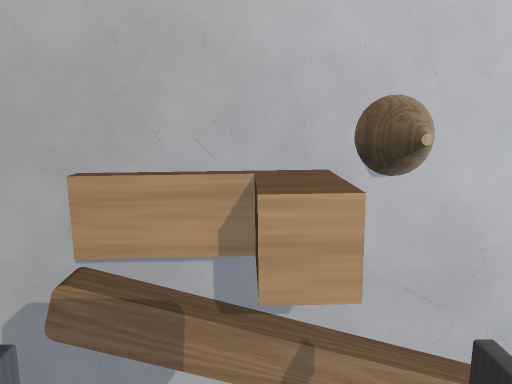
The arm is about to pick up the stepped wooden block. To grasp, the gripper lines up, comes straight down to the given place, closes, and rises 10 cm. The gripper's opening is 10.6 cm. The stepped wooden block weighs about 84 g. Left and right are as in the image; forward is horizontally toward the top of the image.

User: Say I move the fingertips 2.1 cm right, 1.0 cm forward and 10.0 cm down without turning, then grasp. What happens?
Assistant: It's held firmly, and lifts cleanly.

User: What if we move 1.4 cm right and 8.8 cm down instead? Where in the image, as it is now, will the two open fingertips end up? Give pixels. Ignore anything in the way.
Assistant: (160, 252) and (395, 251)
